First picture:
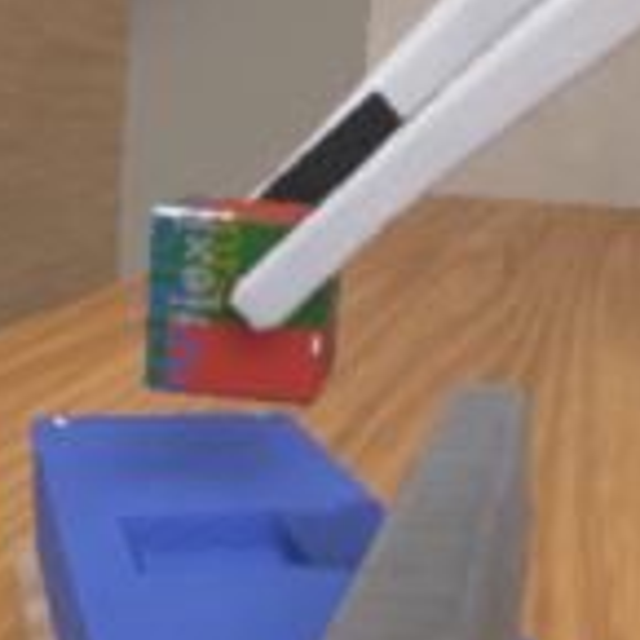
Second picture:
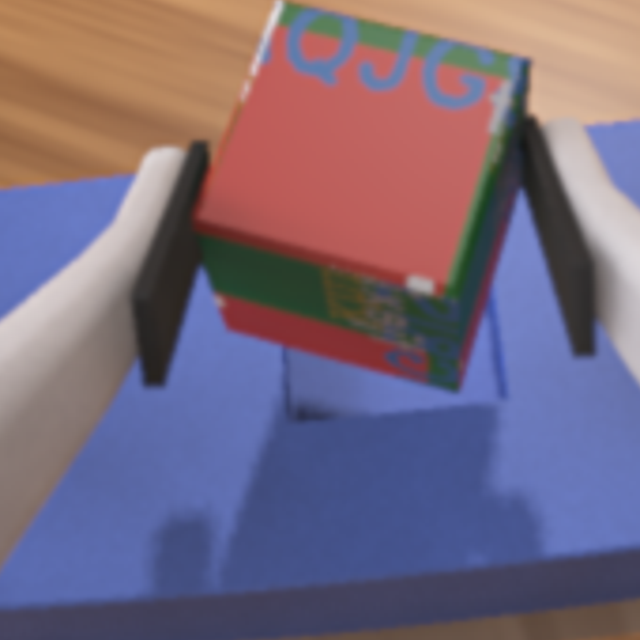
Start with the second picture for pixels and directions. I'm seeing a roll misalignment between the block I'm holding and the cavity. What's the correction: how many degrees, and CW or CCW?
23° CCW
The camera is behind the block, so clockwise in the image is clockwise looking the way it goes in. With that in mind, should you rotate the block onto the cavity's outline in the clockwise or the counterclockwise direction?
Rotate it in the counterclockwise direction.
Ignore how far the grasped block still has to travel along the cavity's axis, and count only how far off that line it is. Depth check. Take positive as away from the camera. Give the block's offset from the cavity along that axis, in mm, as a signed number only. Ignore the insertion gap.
-4
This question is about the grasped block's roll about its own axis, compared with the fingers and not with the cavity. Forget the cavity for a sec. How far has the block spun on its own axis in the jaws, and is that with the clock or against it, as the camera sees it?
20 degrees with the clock
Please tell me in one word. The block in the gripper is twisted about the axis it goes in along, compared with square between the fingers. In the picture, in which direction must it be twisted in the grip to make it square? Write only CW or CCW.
CCW
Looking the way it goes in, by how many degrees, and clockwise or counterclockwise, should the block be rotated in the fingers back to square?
It should be rotated 20° counterclockwise back to square.
